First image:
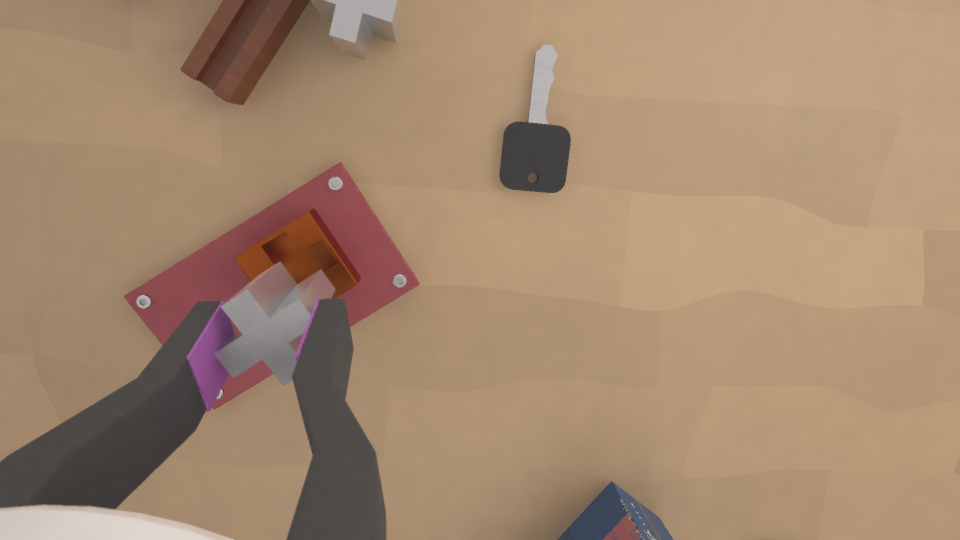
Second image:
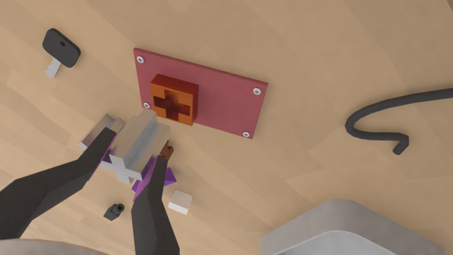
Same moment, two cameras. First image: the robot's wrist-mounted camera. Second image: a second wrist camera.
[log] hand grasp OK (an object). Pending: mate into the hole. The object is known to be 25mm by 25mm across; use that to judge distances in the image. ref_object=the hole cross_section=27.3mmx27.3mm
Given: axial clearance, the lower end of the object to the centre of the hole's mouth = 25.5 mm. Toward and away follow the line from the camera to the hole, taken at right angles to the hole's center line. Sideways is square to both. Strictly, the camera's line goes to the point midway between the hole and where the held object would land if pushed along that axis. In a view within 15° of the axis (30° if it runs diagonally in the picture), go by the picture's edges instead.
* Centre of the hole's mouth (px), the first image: (296, 271)
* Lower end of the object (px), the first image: (294, 301)
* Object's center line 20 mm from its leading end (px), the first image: (280, 319)
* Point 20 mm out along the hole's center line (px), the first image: (283, 285)
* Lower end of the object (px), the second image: (152, 124)
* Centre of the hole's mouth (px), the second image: (171, 106)
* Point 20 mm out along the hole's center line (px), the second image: (159, 125)
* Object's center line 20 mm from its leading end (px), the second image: (135, 148)
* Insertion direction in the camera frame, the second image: [0.28, -0.69, 0.67]
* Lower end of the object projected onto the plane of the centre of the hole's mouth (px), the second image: (169, 99)
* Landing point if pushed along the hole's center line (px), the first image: (309, 282)
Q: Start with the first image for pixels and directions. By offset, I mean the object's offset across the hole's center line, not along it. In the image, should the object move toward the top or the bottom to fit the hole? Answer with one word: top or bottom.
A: top
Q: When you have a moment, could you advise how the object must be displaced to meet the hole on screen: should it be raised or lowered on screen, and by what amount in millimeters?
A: Raised, 4.0 mm
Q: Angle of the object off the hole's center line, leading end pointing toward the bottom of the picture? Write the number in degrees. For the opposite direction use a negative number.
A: 0
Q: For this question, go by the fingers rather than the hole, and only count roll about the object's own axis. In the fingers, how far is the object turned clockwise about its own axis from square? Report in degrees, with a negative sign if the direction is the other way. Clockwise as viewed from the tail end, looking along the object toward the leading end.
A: -31
